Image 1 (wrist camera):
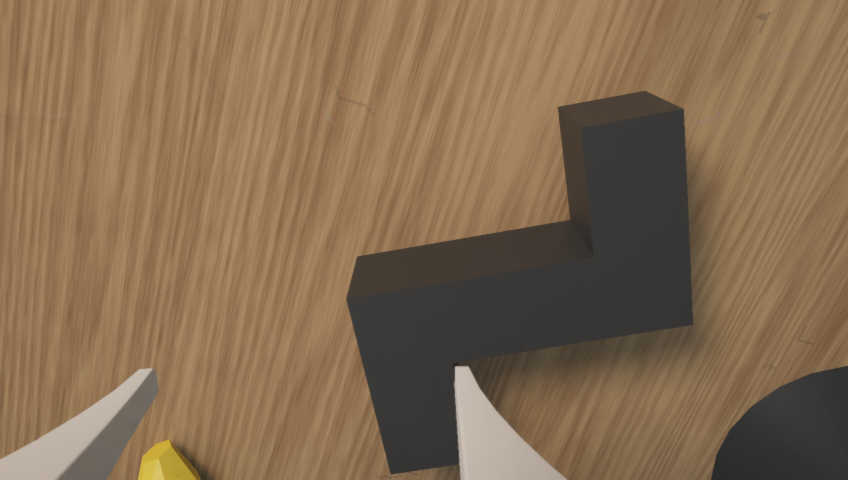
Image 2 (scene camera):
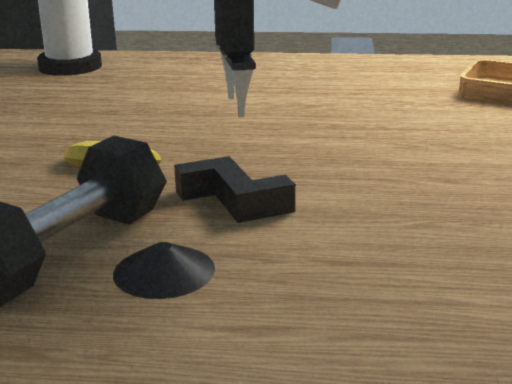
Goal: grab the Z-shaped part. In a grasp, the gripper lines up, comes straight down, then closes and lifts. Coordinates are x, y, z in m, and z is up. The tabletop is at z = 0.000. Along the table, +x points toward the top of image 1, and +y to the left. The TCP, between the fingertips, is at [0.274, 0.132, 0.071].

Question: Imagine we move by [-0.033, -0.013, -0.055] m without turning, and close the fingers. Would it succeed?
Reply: Yes.

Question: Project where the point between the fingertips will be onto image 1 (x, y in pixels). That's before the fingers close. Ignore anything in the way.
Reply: [398, 367]

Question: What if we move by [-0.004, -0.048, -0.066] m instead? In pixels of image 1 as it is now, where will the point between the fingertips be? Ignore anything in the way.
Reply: [531, 252]
